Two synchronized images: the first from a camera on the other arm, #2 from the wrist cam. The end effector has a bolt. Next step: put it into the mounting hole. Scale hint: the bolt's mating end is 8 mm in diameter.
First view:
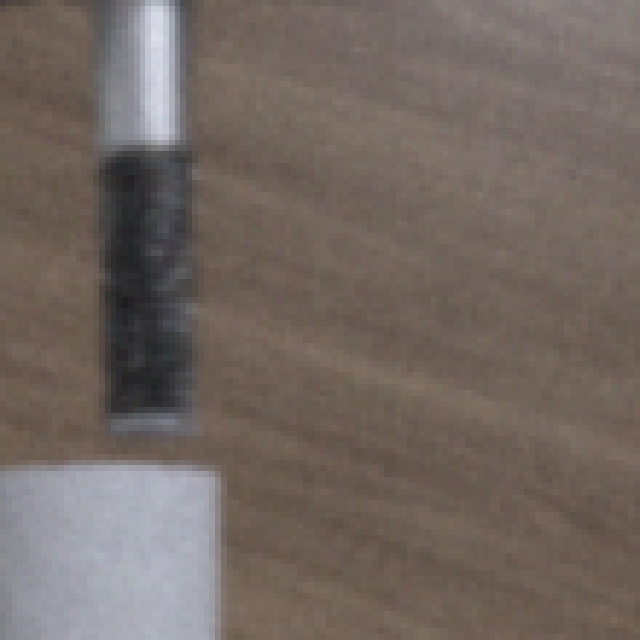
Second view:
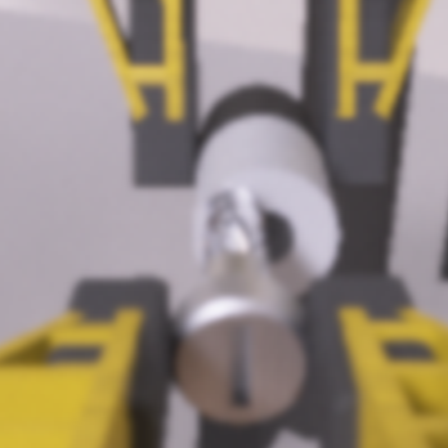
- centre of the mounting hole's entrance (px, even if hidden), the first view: (92, 479)
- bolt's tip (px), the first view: (151, 432)
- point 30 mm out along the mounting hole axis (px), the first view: (88, 91)
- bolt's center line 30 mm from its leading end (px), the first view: (143, 30)
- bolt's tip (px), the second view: (233, 210)
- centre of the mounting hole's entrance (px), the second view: (265, 237)
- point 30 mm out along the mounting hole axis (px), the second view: (273, 333)
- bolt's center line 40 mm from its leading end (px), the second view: (240, 358)
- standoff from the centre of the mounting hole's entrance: 3.0 mm
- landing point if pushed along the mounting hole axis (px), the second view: (233, 202)
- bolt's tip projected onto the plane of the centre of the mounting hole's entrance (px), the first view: (151, 471)
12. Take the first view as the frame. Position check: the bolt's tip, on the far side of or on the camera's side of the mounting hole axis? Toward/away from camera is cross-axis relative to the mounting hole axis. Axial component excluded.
camera's side
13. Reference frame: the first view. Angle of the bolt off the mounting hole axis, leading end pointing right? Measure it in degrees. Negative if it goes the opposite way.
1
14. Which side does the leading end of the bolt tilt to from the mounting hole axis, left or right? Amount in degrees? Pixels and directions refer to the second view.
left, 1°
